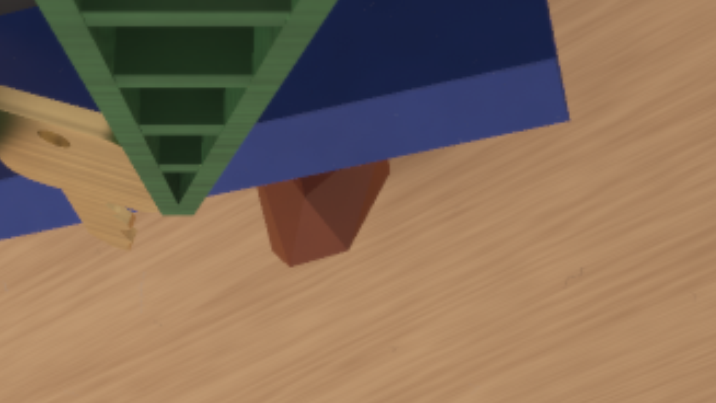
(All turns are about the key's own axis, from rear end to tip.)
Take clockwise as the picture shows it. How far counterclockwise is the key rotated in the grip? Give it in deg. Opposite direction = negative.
-18

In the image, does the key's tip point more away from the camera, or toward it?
Away
